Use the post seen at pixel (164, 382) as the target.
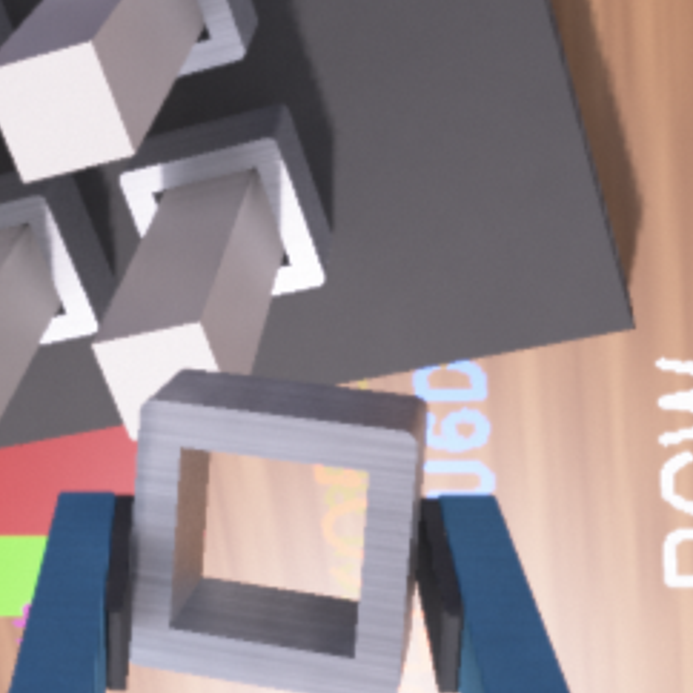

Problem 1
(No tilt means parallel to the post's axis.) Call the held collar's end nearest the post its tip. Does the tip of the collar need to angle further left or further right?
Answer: Further left

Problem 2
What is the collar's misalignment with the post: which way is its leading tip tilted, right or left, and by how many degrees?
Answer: Right, 8 degrees

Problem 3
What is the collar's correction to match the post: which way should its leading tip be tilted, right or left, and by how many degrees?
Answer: Left, 8 degrees

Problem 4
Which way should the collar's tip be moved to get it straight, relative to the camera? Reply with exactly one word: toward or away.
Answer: toward

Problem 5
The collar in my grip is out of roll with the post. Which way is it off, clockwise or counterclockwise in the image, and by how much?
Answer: Clockwise, by 19°.

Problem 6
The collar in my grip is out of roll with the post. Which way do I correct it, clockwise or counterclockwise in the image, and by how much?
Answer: Counterclockwise, by 19°.

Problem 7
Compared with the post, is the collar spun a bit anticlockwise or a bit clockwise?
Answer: clockwise

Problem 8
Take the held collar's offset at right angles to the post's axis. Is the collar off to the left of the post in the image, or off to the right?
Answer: It's off to the right.

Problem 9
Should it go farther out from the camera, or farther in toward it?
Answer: Farther out from the camera, 17.1 mm.

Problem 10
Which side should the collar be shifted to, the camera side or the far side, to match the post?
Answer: The far side, 17.1 mm.

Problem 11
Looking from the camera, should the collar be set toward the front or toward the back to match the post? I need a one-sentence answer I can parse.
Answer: It should be set toward the back.
